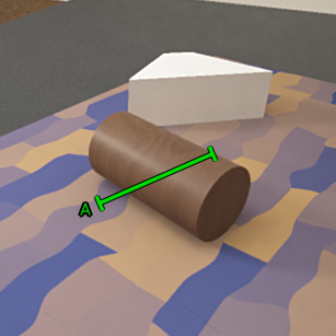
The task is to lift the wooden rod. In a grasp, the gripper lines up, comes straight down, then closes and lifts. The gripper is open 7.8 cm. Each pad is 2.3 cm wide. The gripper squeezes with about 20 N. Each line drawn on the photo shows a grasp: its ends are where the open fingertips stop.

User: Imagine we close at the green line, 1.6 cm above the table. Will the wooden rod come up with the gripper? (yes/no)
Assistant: yes
